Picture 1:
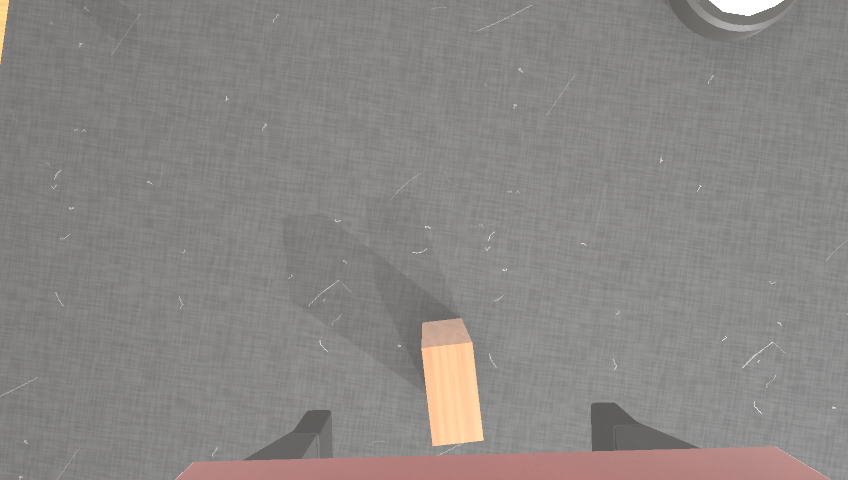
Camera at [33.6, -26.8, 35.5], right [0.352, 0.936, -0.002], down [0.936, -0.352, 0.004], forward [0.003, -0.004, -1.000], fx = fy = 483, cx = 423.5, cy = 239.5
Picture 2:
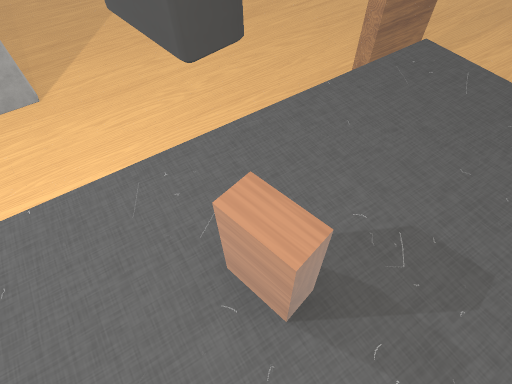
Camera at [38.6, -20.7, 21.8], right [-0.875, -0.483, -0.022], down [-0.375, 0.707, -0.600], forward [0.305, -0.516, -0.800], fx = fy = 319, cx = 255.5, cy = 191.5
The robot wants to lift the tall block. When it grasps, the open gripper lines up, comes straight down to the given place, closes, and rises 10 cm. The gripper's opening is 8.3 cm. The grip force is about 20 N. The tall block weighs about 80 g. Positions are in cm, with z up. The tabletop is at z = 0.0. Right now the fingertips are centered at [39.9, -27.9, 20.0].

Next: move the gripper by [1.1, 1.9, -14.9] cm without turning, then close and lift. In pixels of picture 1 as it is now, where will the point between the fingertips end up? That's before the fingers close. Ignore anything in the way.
[478, 343]

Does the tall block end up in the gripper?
Yes.

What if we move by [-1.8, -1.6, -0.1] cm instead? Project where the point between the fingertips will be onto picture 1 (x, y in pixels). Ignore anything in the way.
[394, 396]

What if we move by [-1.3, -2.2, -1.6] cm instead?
[385, 403]

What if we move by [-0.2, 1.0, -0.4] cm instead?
[486, 413]

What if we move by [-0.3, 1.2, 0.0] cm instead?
[493, 414]

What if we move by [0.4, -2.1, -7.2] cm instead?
[411, 395]

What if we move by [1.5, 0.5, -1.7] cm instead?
[486, 449]
